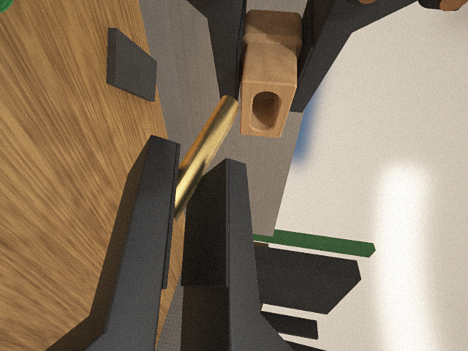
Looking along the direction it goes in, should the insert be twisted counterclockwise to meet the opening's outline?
Yes.
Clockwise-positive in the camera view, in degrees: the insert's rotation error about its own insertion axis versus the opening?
14°
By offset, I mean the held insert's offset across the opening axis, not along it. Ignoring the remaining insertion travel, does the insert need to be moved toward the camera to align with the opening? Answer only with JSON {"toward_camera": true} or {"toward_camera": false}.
{"toward_camera": false}
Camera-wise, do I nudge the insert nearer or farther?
farther
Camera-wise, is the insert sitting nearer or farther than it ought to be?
nearer
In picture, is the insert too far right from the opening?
No
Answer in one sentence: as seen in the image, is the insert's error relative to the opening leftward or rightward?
Its error is leftward.
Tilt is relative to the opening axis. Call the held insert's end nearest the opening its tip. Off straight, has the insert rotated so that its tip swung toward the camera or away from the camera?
Toward the camera
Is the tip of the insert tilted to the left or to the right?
The tip is tilted to the right.
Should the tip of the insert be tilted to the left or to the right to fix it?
The tip should be tilted to the left.
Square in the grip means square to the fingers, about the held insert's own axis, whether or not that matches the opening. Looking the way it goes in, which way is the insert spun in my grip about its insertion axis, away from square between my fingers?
Counterclockwise
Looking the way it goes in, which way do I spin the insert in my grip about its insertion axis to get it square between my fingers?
Clockwise
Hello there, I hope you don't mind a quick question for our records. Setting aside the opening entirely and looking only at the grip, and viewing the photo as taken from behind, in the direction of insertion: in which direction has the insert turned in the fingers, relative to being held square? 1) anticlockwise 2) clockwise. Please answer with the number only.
1
